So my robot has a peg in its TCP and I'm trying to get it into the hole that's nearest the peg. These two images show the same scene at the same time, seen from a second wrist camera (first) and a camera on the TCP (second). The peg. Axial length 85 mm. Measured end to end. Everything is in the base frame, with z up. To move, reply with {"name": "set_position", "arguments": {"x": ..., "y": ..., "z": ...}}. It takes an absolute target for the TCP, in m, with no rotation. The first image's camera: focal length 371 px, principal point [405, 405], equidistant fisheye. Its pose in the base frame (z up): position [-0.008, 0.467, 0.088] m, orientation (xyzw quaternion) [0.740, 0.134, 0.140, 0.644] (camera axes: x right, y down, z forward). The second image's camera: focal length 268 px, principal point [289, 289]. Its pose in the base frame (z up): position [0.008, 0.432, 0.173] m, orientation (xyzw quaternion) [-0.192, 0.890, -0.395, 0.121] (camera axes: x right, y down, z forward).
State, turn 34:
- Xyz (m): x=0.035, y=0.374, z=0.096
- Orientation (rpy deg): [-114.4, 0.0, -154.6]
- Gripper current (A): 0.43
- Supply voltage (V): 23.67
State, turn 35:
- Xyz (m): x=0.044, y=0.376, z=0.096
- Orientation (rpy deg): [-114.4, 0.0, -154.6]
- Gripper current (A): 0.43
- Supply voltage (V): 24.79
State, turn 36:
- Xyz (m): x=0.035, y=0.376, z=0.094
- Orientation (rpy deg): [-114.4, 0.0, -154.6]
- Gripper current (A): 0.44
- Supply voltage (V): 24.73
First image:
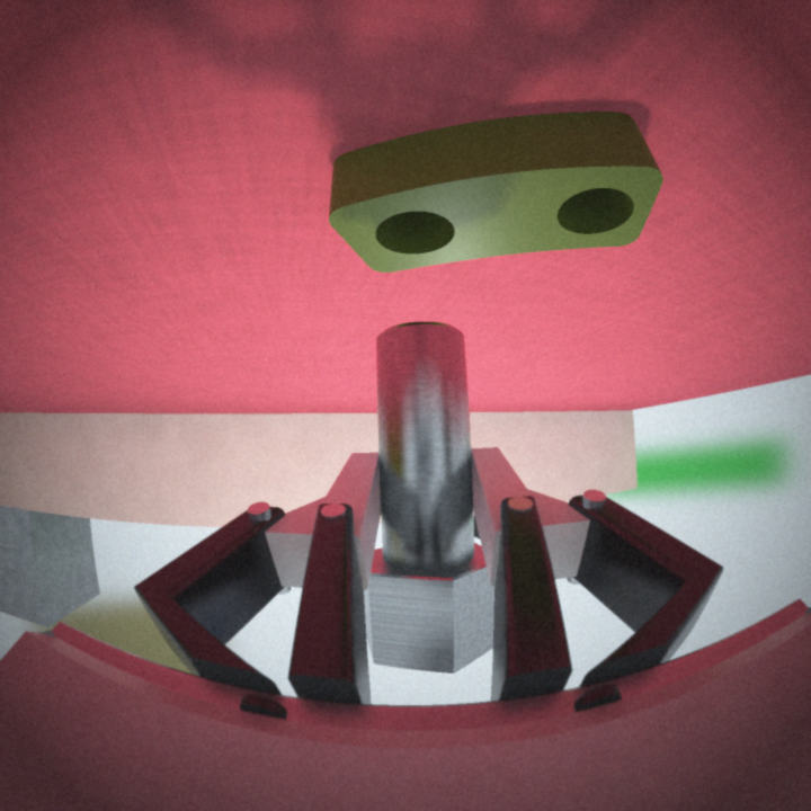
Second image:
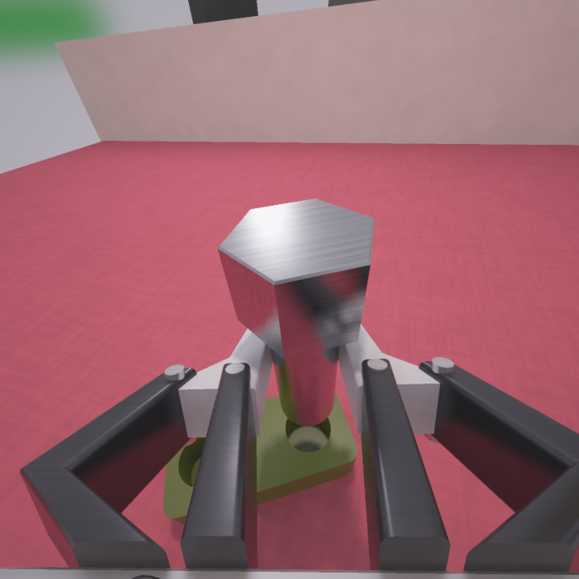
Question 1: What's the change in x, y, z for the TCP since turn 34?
x=0.000, y=0.002, z=-0.002

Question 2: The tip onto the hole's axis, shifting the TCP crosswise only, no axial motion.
{"name": "set_position", "arguments": {"x": 0.036, "y": 0.375, "z": 0.094}}

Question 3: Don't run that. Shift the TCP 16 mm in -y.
{"name": "set_position", "arguments": {"x": 0.035, "y": 0.360, "z": 0.094}}
